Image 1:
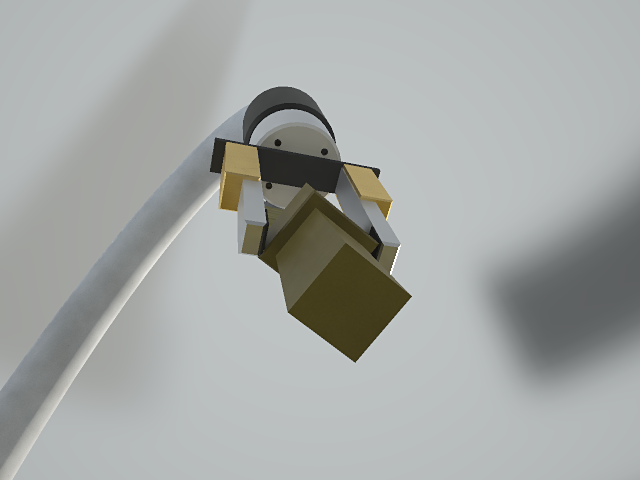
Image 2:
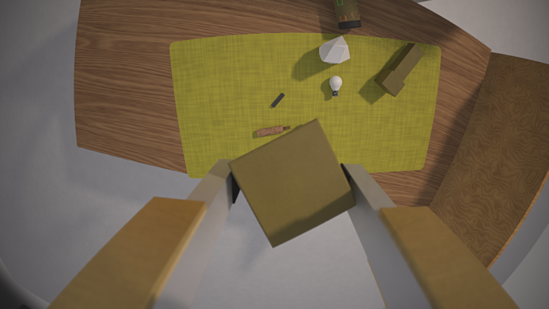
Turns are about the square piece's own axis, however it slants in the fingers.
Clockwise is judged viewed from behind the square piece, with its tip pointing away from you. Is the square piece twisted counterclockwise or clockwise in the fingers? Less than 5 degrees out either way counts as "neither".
Counterclockwise
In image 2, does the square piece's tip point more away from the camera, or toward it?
Away
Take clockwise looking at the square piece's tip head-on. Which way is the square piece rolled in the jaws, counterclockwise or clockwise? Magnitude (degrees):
Clockwise, 29 degrees
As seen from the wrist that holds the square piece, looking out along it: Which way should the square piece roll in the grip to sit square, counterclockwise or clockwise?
Clockwise
